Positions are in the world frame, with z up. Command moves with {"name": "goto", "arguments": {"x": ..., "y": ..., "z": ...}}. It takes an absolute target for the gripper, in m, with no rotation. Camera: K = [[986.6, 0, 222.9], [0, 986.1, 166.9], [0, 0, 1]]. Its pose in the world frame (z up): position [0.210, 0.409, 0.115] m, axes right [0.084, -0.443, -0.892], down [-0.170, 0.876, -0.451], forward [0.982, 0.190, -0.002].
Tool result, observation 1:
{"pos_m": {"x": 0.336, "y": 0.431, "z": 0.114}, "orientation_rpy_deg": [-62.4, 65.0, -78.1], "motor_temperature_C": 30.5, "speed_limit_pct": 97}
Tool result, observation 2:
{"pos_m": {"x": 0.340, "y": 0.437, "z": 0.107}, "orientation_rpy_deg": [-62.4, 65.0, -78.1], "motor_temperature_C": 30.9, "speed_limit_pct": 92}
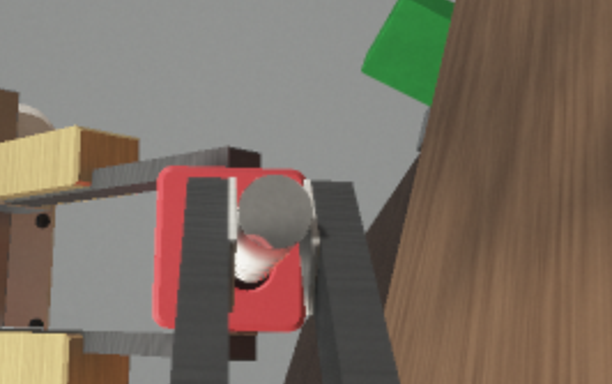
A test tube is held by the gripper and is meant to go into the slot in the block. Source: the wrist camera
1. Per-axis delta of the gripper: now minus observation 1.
{"x": 0.004, "y": 0.006, "z": -0.007}

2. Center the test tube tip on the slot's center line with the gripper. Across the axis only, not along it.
{"name": "goto", "arguments": {"x": 0.340, "y": 0.437, "z": 0.107}}

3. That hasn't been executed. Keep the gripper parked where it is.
{"name": "goto", "arguments": {"x": 0.340, "y": 0.437, "z": 0.107}}

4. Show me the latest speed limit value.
92%
